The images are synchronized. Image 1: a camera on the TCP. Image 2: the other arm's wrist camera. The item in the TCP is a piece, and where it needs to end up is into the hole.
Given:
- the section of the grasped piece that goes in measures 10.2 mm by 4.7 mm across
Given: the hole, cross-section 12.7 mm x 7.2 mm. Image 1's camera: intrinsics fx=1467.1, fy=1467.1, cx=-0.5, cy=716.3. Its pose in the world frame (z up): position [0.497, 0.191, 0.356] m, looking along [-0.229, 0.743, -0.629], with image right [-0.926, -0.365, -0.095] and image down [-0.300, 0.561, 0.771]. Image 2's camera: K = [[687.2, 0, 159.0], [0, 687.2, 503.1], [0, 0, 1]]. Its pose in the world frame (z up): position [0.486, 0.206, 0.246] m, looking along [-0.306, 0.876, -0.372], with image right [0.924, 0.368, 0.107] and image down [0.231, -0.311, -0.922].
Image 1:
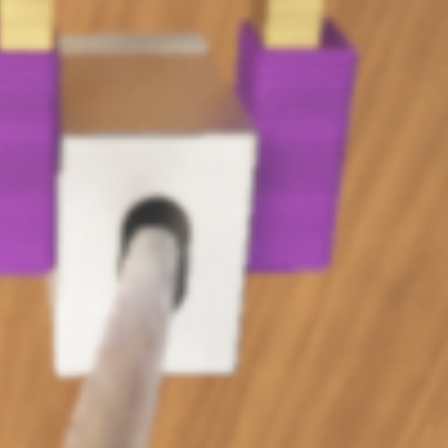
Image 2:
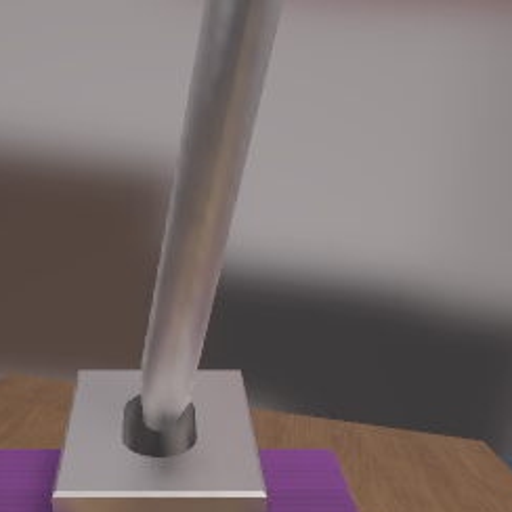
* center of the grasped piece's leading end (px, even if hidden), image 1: [154, 270]
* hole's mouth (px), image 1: [153, 260]
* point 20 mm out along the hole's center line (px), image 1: [175, 336]
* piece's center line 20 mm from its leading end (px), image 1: [138, 332]
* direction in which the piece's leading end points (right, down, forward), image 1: [0.16, -0.53, 0.83]
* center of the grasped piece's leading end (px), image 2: [158, 413]
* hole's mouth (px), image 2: [159, 422]
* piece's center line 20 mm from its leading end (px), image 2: [200, 208]
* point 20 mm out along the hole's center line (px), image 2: [159, 209]
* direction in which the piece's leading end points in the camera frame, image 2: [-0.17, 0.75, 0.64]
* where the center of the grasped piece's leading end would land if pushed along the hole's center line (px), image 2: [158, 418]
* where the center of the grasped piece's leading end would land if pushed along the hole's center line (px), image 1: [154, 268]

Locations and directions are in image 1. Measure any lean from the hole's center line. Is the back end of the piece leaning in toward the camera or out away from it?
toward

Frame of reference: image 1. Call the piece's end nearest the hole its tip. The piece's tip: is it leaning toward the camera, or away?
away

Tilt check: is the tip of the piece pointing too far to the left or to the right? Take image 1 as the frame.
right
